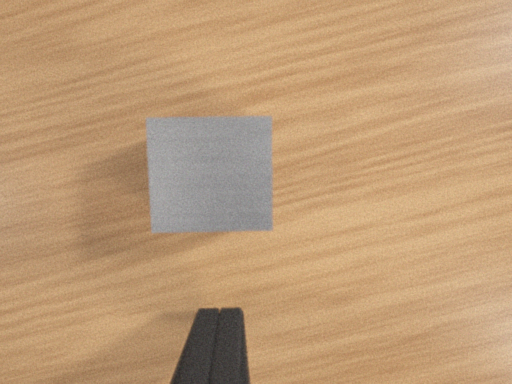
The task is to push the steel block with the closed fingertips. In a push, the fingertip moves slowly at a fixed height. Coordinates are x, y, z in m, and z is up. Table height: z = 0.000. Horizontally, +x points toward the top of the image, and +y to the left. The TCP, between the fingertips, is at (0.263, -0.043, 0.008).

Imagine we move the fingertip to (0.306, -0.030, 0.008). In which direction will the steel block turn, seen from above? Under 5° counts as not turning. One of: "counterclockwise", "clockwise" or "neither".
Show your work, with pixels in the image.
The push goes from (221, 329) to (171, 179).
In the image, it goes mostly up.
The center of mass is at (216, 173).
The push's line passes left of the center of mass.
Pushing up, left of the center of mass, turns it clockwise.
Answer: clockwise

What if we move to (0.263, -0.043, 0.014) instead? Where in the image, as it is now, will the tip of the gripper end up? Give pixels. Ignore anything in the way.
(218, 343)

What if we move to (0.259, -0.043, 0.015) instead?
(218, 360)
